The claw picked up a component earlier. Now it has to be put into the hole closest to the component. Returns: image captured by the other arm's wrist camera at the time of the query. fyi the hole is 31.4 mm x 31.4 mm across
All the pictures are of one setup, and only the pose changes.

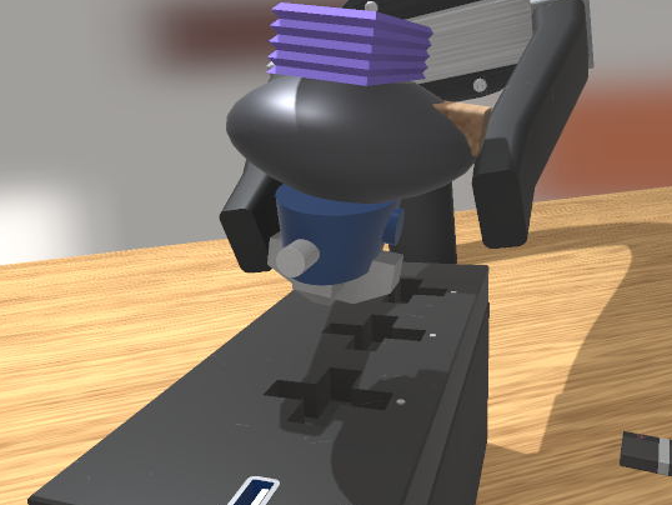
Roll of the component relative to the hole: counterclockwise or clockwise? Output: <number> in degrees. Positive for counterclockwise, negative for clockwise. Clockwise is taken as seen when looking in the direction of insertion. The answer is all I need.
0

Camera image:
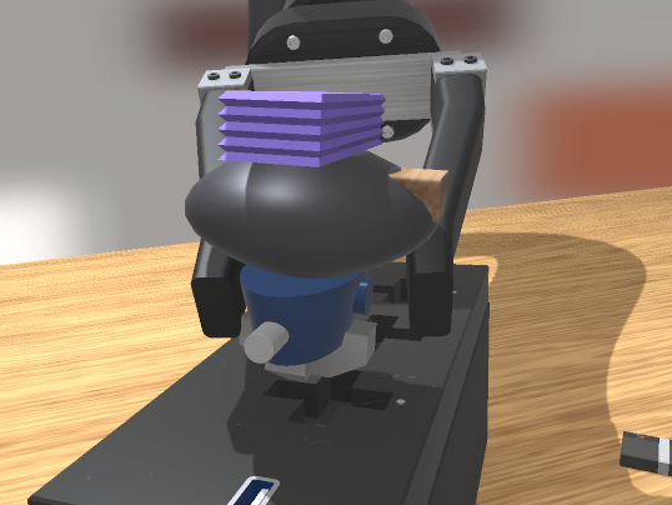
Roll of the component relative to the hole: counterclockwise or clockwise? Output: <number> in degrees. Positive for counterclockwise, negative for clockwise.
3

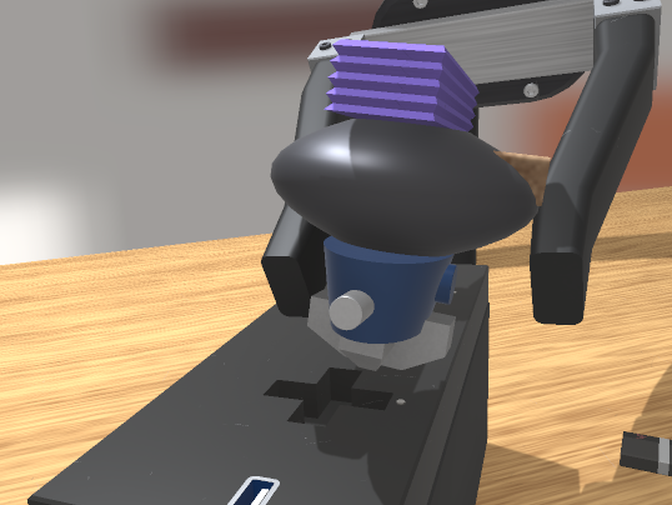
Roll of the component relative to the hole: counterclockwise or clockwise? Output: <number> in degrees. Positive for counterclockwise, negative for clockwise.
0

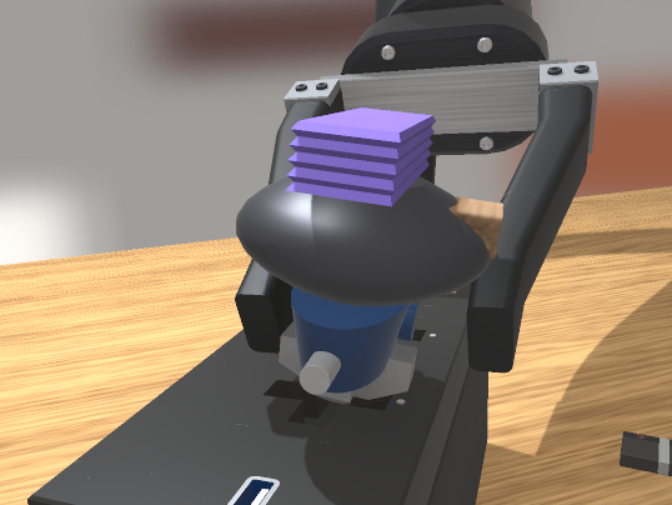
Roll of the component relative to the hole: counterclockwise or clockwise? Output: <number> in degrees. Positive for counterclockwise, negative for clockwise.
4

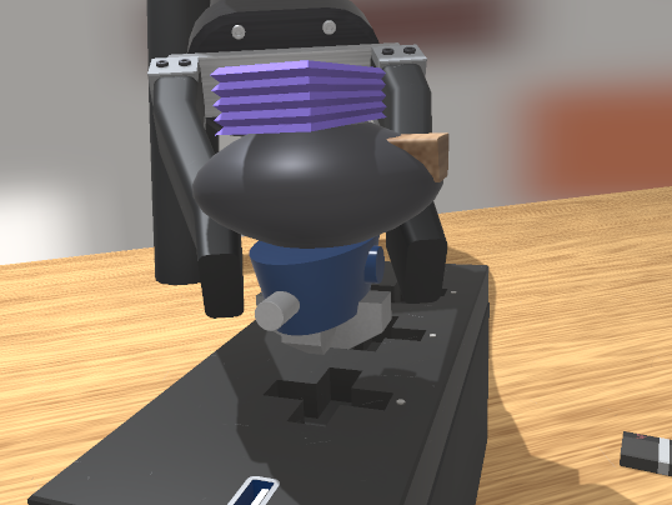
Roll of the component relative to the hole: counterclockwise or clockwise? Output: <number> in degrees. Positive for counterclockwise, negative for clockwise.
0
